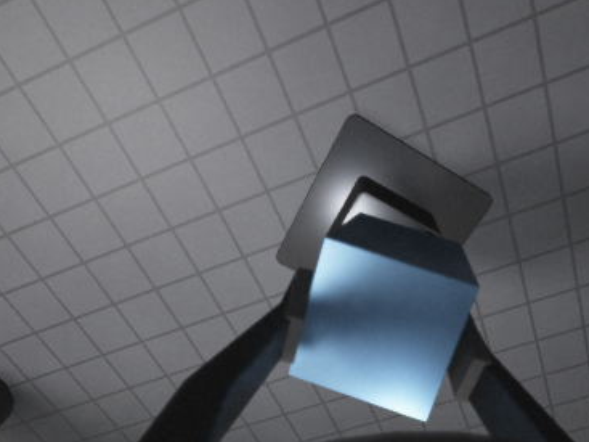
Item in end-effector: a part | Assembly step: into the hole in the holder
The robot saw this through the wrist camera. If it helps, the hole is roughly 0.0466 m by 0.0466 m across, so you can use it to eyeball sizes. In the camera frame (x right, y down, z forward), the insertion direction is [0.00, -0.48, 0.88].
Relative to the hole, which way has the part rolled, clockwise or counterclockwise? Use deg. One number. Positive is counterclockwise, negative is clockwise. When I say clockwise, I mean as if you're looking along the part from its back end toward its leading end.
14

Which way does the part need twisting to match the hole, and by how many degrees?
Clockwise, 14°

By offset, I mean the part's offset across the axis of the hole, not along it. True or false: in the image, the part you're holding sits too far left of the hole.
False

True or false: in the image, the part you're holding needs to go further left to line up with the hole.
True

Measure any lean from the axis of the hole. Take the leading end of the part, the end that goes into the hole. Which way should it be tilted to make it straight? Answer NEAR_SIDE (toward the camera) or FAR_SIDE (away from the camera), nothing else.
NEAR_SIDE

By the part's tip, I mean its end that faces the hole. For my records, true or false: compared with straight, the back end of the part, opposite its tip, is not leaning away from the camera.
True

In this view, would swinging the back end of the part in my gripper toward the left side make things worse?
Yes

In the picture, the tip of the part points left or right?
right

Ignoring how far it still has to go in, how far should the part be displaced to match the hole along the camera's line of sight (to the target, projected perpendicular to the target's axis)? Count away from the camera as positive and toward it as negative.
+3.2 mm

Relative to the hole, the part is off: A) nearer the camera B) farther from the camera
A

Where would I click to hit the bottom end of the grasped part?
[394, 276]

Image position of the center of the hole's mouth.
[379, 254]

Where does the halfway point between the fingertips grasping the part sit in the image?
[379, 307]

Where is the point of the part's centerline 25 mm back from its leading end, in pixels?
[389, 291]

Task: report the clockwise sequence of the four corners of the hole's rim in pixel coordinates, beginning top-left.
[362, 194], [441, 238], [393, 306], [319, 269]

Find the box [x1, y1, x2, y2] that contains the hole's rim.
[319, 194, 441, 306]

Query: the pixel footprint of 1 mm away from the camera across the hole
1.8

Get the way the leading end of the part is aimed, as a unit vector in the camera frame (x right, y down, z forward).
[0.15, -0.27, 0.95]

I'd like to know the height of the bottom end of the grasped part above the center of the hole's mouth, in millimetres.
34.4 mm

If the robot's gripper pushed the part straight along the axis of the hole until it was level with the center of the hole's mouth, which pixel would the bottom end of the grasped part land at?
[389, 246]

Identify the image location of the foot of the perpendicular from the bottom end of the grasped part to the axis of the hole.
[382, 284]
